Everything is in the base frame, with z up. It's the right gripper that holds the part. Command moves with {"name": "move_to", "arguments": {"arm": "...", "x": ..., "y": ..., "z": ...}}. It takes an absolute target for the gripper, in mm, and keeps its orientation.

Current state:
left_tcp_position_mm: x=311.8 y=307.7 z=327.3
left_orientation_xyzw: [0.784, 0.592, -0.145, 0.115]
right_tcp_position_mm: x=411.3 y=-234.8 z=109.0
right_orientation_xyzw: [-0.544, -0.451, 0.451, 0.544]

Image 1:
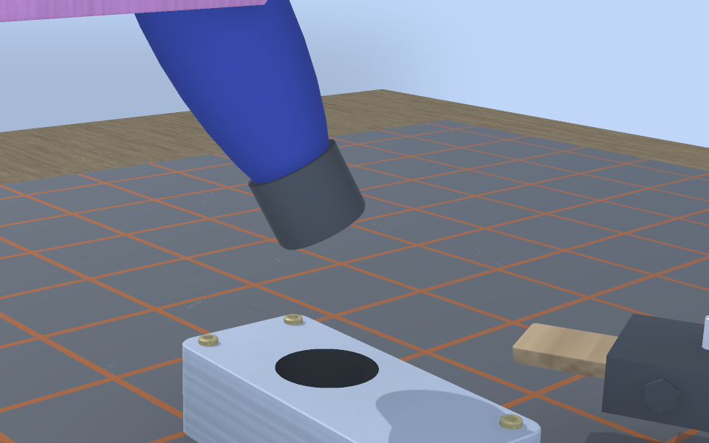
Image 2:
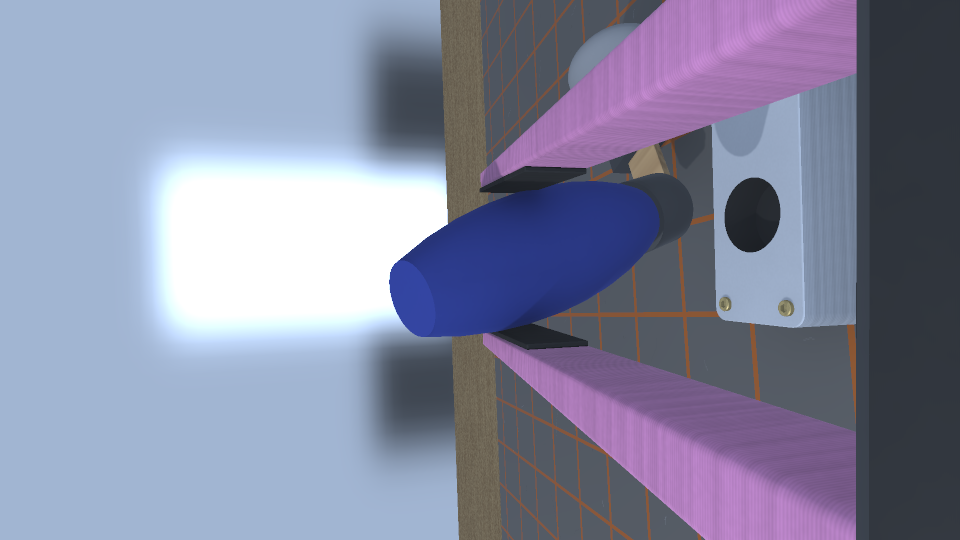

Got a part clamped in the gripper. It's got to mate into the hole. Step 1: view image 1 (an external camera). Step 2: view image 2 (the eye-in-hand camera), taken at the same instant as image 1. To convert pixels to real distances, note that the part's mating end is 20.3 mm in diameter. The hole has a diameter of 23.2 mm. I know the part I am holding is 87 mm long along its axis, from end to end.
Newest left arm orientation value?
[0.784, 0.592, -0.145, 0.115]
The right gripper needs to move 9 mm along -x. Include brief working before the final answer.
Now at x=411.3 y=-234.8 z=109.0
Move by x=-9.0 y=0.0 z=0.0
x: 411.3 - 9.0 = 402.3
y: -234.8 + 0.0 = -234.8
z: 109.0 + 0.0 = 109.0
So: {"name": "move_to", "arguments": {"arm": "right", "x": 402.3, "y": -234.8, "z": 109.0}}
